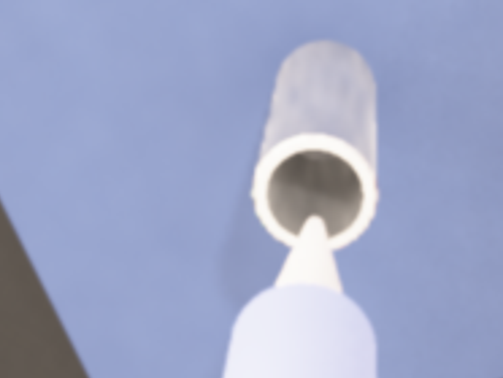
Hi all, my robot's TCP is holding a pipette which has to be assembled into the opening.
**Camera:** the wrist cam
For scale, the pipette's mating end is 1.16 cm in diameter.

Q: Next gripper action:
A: It's lined up and straight, so slide it straight in.
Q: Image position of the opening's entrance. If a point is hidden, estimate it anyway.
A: [314, 195]
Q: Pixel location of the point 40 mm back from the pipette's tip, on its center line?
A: [302, 360]
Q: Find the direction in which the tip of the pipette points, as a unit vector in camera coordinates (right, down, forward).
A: [0.11, -0.26, 0.96]
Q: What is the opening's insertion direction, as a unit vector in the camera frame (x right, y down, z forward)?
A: [0.11, -0.26, 0.96]
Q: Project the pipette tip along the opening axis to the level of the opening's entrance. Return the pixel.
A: [317, 199]
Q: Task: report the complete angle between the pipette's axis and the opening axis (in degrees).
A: 0°
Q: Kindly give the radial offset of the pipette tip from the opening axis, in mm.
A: 1 mm
